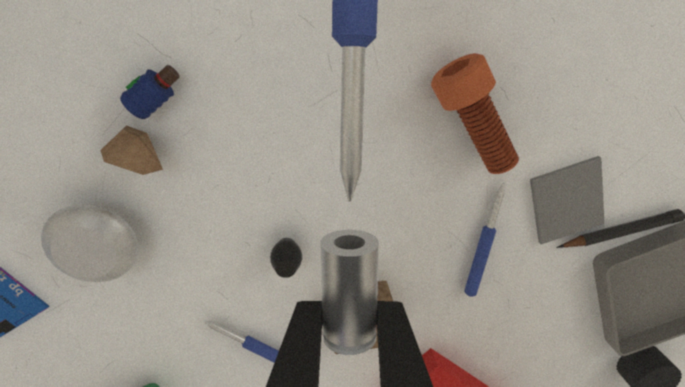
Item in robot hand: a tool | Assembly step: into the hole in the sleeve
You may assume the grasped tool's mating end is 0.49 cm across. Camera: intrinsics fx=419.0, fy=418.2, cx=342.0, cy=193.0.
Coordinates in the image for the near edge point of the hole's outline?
(349, 249)
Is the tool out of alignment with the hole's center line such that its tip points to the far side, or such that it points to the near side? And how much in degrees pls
6° to the near side
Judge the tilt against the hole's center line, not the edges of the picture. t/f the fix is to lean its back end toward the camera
true
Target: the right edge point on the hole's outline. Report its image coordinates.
(365, 242)
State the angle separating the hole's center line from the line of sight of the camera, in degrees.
63
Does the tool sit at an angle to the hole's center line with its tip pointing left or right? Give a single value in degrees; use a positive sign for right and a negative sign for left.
-1
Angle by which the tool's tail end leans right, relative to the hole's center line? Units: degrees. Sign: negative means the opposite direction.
1
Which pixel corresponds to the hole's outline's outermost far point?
(349, 235)
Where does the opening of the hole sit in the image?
(349, 242)
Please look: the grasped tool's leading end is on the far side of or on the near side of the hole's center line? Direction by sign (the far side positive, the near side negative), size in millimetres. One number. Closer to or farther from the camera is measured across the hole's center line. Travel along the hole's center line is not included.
2
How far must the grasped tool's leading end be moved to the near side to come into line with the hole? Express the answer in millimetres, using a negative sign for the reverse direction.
2
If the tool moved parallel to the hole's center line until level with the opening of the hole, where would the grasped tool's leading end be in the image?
(349, 238)
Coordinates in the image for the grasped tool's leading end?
(349, 201)
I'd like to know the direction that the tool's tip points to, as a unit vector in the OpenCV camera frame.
[-0.02, 0.97, 0.25]
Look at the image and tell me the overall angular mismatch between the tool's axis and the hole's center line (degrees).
6
